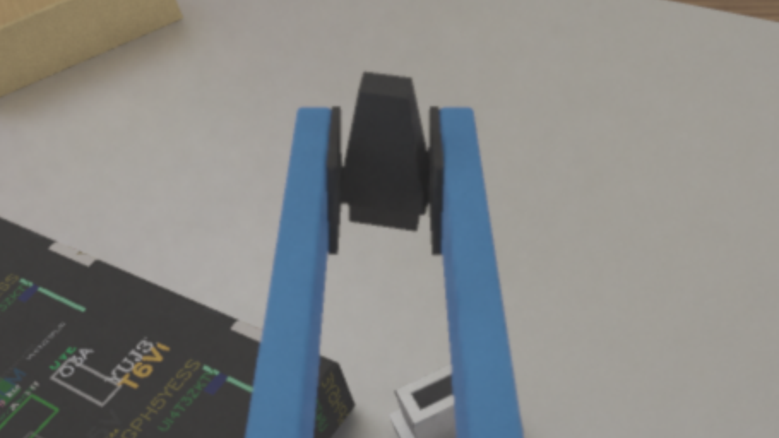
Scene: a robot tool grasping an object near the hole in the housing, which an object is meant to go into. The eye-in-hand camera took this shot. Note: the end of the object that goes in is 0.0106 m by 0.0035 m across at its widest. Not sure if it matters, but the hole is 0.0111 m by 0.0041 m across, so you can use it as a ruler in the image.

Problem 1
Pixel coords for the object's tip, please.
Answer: [385, 218]

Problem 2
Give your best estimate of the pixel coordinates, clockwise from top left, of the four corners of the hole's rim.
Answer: [411, 393], [468, 365], [479, 381], [420, 409]

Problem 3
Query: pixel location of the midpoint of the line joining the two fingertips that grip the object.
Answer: [385, 148]

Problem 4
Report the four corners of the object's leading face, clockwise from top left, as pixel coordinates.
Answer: [354, 205], [419, 214], [415, 232], [350, 222]

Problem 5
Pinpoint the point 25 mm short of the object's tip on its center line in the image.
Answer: [385, 105]

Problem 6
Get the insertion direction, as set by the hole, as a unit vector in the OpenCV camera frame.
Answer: [0.23, 0.74, 0.63]

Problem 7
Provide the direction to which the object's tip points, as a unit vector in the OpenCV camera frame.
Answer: [0.01, 0.64, 0.76]

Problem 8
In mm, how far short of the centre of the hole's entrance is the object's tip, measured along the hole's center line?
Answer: 38 mm

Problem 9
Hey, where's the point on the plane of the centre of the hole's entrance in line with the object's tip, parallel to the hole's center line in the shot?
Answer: [433, 373]

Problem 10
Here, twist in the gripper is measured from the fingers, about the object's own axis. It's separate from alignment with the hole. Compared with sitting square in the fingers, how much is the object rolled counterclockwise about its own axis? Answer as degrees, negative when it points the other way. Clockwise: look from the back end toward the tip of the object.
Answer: -10.3

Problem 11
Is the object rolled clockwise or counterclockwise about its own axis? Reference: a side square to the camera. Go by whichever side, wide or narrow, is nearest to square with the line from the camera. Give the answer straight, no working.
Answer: clockwise

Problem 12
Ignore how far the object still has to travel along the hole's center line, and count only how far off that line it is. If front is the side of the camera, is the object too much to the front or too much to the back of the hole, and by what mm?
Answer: Too much to the back, 4 mm.

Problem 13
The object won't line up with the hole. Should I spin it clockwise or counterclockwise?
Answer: Spin it 33.8° counterclockwise.

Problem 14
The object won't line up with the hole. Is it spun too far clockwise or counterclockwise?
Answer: It's spun 33.8° too far clockwise.

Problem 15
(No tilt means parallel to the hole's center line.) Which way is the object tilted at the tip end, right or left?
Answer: Left

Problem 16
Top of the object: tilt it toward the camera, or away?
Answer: Away

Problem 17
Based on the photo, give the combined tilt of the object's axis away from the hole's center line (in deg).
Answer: 15.9°
